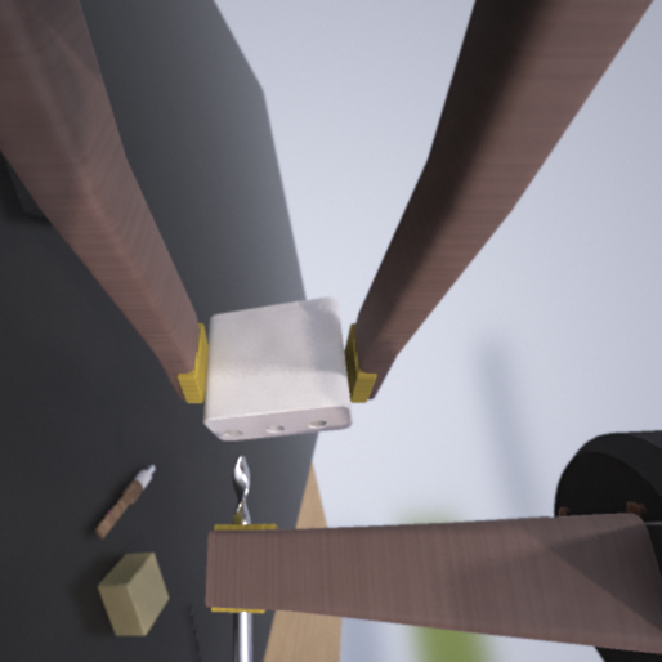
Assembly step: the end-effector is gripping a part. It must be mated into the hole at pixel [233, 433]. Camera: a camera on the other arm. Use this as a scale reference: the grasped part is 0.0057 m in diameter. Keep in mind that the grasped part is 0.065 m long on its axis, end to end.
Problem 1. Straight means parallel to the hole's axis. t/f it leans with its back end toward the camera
false

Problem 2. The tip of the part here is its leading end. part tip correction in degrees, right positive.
2

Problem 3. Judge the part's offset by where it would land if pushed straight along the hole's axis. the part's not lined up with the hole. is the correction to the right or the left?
to the left

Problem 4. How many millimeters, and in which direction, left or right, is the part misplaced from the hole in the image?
2.9 mm, right

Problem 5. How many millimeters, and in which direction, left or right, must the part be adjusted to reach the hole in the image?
2.9 mm, left

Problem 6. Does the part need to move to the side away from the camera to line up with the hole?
Yes
